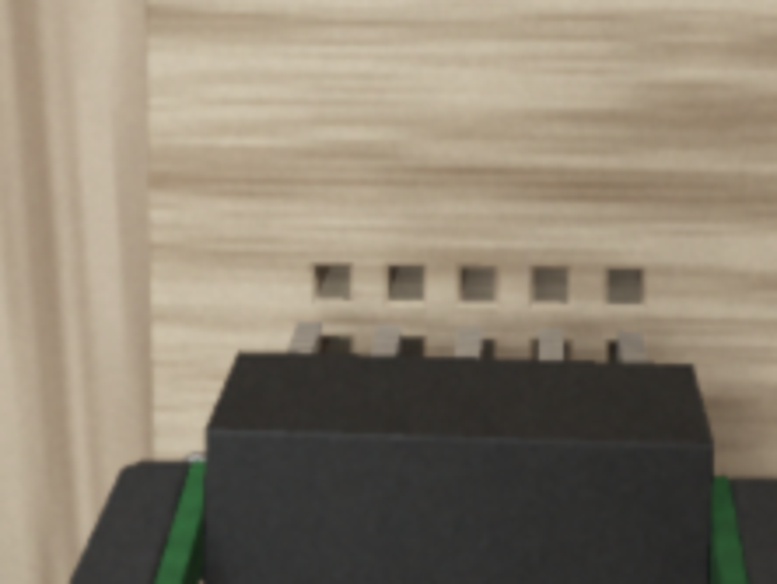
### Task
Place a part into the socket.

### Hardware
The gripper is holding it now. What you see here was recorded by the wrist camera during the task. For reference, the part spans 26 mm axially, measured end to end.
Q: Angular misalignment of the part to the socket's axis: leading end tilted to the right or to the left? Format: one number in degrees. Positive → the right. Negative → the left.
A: -3

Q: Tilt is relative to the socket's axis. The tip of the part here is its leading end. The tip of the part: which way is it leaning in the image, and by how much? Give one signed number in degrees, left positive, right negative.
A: 3°

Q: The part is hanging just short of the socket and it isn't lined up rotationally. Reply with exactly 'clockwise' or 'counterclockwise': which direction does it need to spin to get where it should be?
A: counterclockwise

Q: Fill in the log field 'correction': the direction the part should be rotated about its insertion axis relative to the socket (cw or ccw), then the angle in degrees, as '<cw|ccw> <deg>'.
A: ccw 2

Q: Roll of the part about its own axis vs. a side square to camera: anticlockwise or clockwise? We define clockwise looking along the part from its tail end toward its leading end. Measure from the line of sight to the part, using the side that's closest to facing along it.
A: anticlockwise
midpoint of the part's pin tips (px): (468, 377)
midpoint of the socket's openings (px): (477, 322)
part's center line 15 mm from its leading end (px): (462, 462)
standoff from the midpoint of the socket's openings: 13 mm
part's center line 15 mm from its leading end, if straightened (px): (454, 461)
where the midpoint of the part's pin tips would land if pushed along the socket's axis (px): (477, 318)
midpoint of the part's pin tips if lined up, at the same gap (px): (468, 382)
